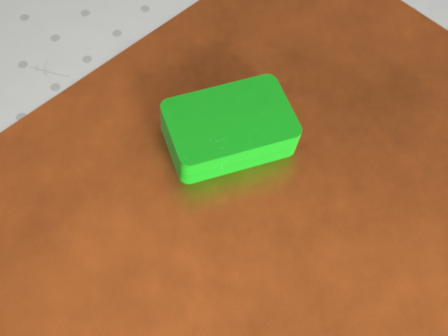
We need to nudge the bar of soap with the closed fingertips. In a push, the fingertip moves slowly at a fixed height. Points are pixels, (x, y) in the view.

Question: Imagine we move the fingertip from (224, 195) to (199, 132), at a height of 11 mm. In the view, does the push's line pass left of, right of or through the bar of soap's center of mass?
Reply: Left of it

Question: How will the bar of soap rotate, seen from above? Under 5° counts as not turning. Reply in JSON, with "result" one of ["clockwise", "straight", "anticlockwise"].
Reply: {"result": "clockwise"}
